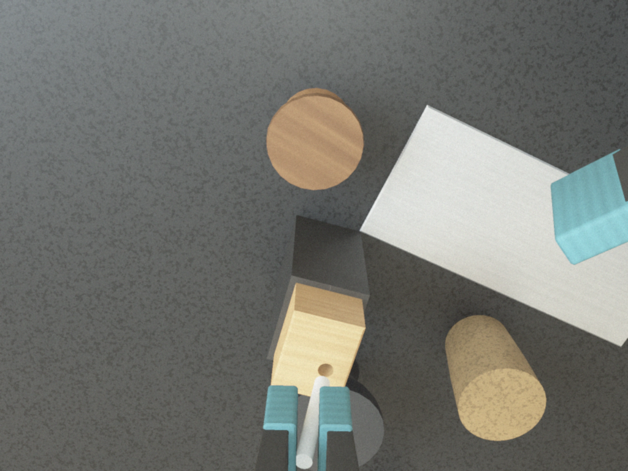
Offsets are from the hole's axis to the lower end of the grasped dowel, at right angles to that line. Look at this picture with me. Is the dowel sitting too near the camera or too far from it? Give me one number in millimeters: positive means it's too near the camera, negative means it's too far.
+1.4 mm
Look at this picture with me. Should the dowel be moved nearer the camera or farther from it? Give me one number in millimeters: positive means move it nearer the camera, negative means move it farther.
-1.4 mm
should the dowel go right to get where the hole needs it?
yes
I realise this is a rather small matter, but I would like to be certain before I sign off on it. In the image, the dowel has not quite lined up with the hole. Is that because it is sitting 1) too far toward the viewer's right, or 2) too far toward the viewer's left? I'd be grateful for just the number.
2
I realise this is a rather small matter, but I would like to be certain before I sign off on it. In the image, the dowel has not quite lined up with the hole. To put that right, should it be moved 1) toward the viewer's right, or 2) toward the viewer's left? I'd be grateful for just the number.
1
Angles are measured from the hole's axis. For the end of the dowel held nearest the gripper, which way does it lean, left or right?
left
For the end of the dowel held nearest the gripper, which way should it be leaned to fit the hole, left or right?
right
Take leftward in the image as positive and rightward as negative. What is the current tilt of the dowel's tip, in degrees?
-8°
